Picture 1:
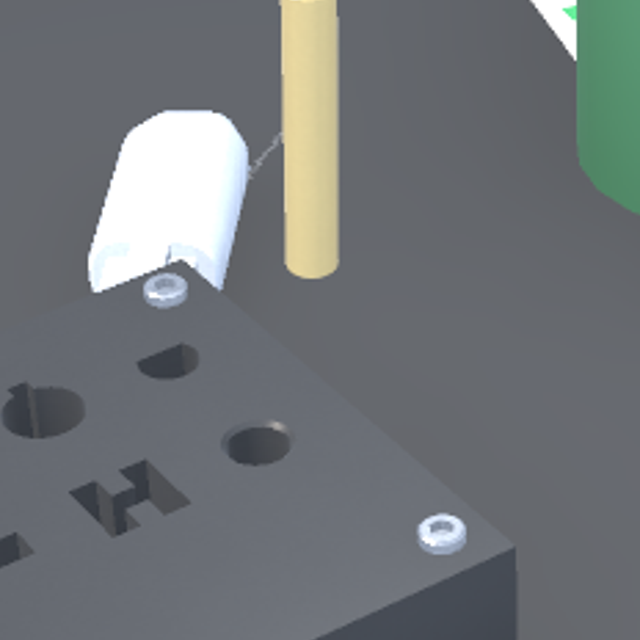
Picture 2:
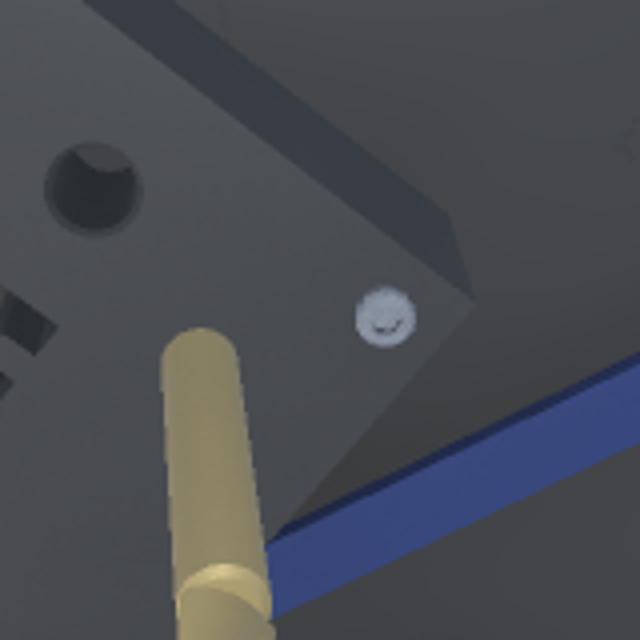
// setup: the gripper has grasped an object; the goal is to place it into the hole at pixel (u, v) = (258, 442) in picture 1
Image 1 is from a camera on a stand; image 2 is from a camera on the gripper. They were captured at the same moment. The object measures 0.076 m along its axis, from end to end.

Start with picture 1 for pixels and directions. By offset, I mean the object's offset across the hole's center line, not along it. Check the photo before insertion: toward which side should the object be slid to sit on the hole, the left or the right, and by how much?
The left, 7 mm
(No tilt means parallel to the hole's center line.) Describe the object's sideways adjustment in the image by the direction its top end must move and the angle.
Left, 2°
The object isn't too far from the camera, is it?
No, it isn't.
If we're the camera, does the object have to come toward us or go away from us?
away from us
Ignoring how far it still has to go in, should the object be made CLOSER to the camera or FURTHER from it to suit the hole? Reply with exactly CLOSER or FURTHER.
FURTHER
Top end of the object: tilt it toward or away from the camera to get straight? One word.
away
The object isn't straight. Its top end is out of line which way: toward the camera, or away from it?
toward
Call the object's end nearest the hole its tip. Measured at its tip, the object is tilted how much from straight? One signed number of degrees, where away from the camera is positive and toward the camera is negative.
+4°
